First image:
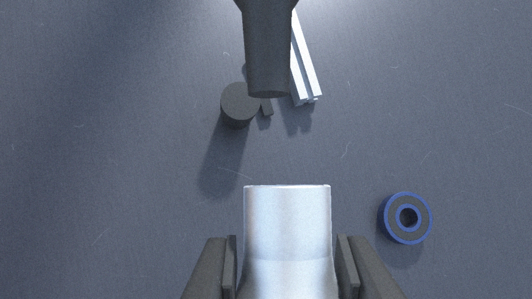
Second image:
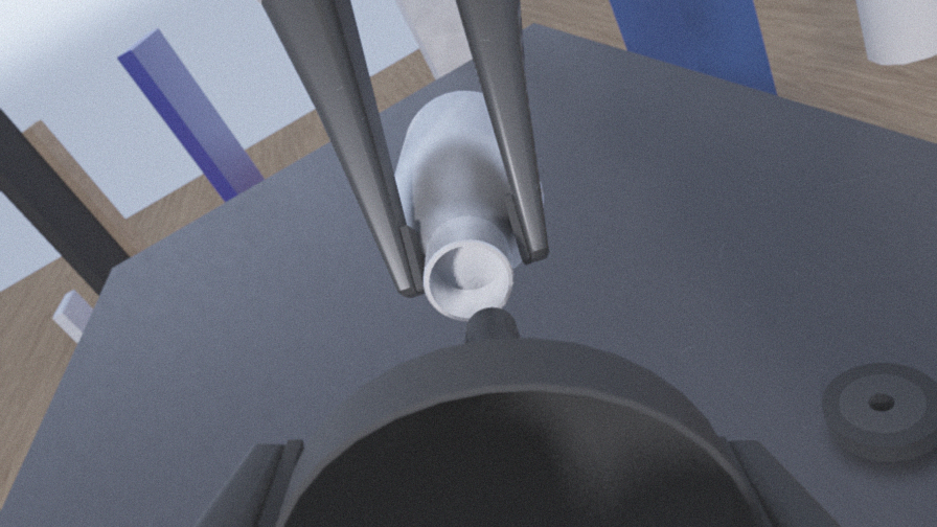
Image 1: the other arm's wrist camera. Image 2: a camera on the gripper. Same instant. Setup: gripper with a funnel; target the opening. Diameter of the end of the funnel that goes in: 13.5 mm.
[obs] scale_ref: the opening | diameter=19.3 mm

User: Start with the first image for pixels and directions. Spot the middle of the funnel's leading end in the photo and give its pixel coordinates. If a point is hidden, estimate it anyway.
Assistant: (268,94)
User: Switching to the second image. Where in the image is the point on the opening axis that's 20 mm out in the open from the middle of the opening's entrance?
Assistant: (470,322)
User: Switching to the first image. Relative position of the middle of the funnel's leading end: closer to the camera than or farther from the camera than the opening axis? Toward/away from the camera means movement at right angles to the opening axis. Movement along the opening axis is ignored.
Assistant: Farther
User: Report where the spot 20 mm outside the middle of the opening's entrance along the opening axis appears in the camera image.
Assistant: (285,107)
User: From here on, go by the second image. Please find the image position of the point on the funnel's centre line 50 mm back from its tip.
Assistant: (507,492)
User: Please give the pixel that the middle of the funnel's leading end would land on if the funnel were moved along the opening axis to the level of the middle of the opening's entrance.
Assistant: (487,282)
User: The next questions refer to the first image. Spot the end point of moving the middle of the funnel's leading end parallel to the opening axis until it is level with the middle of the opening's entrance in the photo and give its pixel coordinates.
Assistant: (269,185)
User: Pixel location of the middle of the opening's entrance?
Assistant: (286,185)
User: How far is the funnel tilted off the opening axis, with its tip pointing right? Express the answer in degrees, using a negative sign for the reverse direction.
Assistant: 0.5
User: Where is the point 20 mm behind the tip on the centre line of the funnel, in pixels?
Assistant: (267,20)
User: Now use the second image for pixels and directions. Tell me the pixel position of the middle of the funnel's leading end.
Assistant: (491,330)
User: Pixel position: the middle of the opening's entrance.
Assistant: (468,282)
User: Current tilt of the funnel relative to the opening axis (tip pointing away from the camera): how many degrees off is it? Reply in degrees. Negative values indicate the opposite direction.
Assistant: 1.2
